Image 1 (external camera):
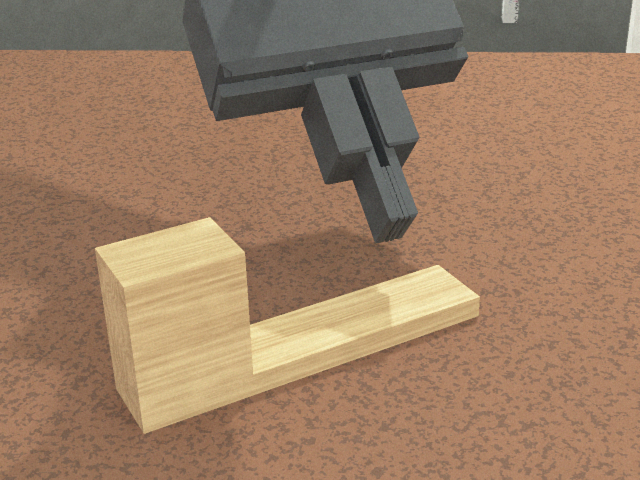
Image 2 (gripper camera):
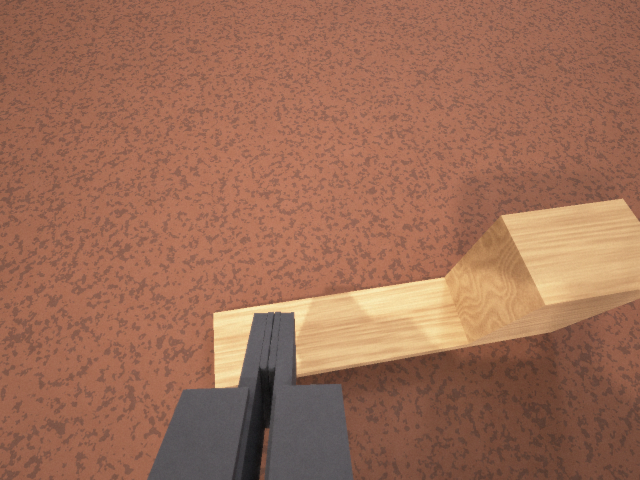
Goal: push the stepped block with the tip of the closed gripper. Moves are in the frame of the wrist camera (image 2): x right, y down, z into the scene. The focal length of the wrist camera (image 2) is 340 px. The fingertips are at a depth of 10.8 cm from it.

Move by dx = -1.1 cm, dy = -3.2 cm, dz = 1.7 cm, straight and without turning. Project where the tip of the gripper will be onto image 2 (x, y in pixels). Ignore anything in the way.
(253, 239)

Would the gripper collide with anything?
No.
